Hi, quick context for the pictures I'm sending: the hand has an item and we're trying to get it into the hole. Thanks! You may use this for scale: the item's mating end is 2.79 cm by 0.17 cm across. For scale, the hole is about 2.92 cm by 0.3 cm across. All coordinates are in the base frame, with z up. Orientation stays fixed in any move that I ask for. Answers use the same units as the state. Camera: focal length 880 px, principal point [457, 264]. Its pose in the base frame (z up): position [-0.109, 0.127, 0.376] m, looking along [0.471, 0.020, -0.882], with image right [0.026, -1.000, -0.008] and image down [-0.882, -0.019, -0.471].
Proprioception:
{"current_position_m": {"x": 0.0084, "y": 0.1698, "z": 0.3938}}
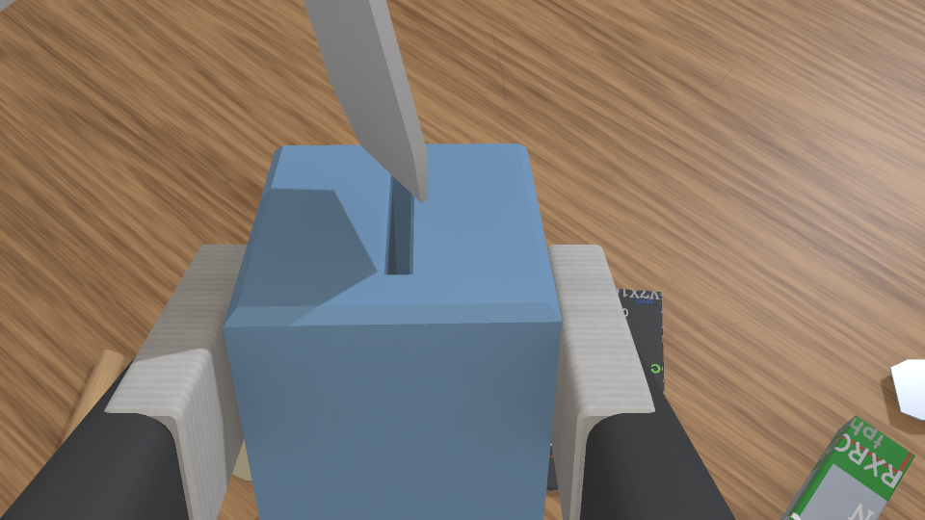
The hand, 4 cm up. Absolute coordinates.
{"x": 0.0084, "y": 0.1698, "z": 0.4338}

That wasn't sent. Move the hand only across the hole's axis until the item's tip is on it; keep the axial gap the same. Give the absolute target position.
{"x": 0.0102, "y": 0.1692, "z": 0.3929}
